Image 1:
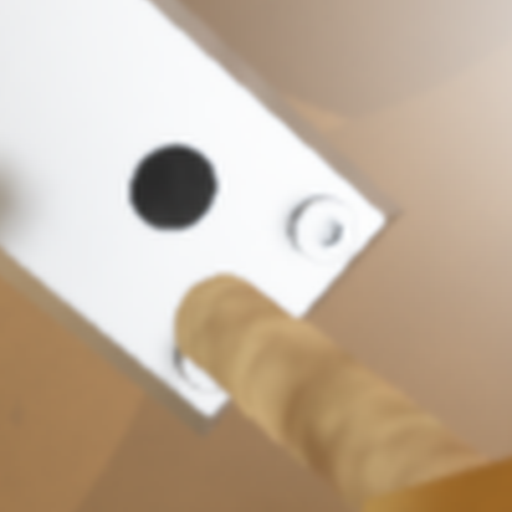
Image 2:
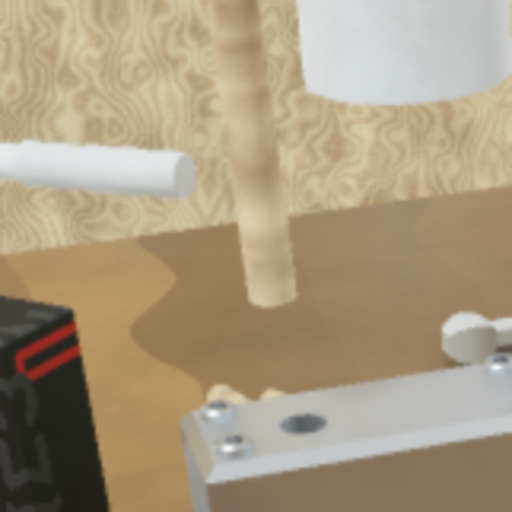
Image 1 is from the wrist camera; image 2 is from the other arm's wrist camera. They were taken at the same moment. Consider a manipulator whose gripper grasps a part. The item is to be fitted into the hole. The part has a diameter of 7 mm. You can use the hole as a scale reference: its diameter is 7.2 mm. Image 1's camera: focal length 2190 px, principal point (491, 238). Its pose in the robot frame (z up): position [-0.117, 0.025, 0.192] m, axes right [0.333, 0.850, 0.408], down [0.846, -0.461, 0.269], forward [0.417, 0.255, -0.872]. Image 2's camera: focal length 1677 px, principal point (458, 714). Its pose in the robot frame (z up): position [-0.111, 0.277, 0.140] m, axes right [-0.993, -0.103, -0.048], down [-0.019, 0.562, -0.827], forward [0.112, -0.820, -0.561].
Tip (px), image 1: (220, 320)
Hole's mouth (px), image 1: (173, 188)
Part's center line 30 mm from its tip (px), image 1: (402, 471)
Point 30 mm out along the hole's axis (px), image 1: (306, 305)
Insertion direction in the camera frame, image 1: [-0.41, -0.27, 0.87]
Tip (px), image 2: (272, 296)
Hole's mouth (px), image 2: (303, 424)
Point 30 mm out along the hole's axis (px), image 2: (281, 226)
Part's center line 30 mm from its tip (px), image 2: (244, 86)
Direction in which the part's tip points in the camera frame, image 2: [0.06, 0.80, 0.60]
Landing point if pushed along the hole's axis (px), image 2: (286, 413)
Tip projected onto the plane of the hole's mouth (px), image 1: (147, 247)
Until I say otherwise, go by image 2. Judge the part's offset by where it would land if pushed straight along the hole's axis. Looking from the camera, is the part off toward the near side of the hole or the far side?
Far side
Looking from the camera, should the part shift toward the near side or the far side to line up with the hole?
Near side
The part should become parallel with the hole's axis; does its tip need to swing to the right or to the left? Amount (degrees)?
Left, 1°
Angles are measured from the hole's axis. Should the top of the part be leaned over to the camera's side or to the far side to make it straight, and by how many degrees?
To the far side, 3 degrees.
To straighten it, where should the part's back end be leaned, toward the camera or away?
It should be leaned away from the camera.
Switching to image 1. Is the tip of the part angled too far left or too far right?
Too far left
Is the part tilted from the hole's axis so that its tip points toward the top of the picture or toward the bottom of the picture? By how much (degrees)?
0°
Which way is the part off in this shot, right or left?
It's off to the left.
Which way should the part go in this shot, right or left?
It should go right.
